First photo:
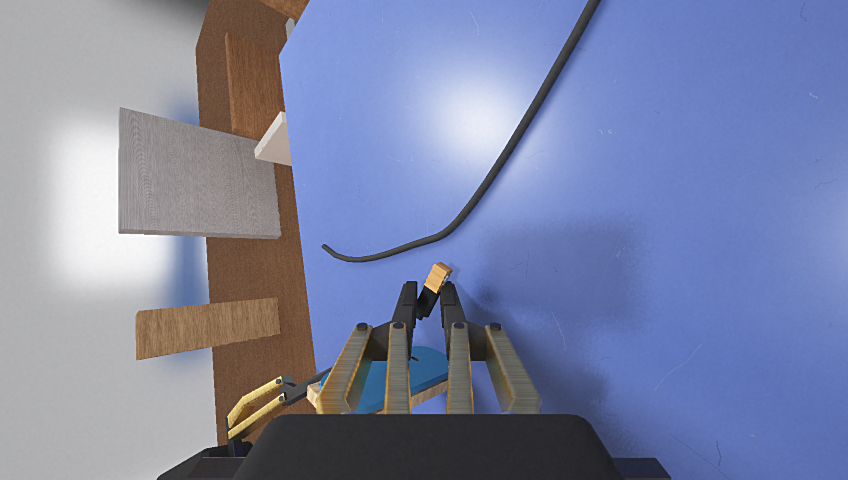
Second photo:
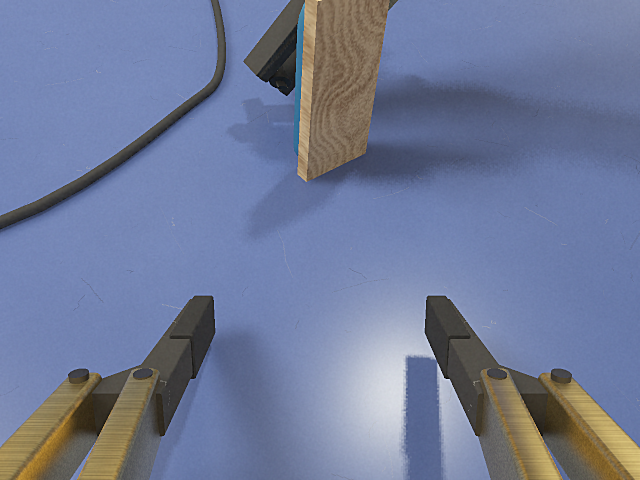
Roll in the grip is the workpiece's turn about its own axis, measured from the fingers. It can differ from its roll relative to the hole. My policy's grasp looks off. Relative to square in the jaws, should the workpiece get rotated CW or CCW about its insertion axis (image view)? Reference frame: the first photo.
CCW

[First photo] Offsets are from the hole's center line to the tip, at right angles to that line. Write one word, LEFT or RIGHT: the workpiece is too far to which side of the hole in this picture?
LEFT

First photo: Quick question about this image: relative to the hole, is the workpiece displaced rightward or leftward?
It's displaced leftward.

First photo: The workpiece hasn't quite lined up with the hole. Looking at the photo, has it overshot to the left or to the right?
It has overshot to the left.

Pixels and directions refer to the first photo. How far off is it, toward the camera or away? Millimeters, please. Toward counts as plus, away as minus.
+1.4 mm

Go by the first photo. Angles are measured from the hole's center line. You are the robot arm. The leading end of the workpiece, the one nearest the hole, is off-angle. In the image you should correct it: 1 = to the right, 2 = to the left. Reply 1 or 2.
1

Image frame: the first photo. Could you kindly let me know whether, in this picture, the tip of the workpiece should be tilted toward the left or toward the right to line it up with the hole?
The tip should be tilted toward the right.

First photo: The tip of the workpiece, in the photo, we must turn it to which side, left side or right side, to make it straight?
right

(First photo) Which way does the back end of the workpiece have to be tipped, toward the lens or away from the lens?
Away from the lens

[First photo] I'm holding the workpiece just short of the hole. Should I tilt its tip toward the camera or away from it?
Toward the camera.

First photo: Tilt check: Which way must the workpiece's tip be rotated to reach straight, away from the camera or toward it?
The tip must be rotated 14° toward the camera.
